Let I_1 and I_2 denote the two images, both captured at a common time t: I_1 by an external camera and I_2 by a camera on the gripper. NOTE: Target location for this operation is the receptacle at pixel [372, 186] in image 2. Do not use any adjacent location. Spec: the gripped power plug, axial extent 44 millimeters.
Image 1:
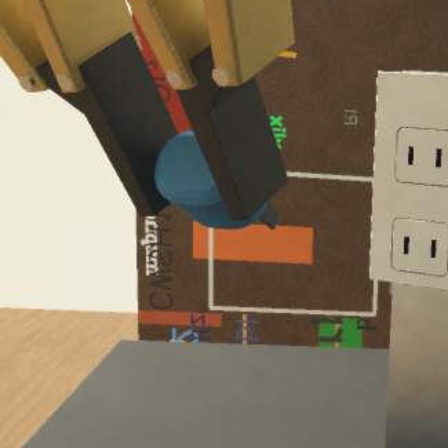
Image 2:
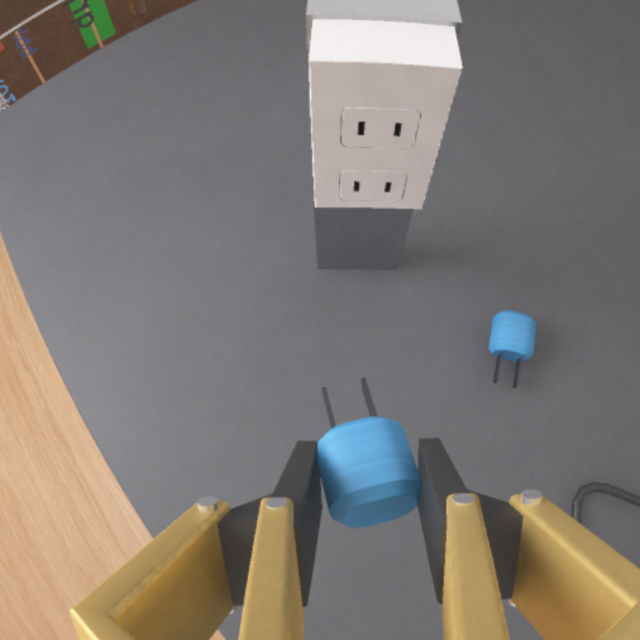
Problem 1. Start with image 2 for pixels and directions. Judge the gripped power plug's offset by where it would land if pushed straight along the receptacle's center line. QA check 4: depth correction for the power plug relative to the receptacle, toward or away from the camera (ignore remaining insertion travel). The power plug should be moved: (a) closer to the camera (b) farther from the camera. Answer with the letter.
b
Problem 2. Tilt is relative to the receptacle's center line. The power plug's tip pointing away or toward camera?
away
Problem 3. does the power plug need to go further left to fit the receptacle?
no
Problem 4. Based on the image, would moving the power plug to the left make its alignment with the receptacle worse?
Yes
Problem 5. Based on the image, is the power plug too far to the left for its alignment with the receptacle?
Yes
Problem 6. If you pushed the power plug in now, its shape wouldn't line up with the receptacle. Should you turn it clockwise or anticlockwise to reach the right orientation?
Turn it clockwise.
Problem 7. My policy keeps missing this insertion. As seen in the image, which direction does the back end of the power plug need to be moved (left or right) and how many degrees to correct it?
Left, 13.0 degrees
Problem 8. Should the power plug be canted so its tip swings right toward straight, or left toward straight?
Right
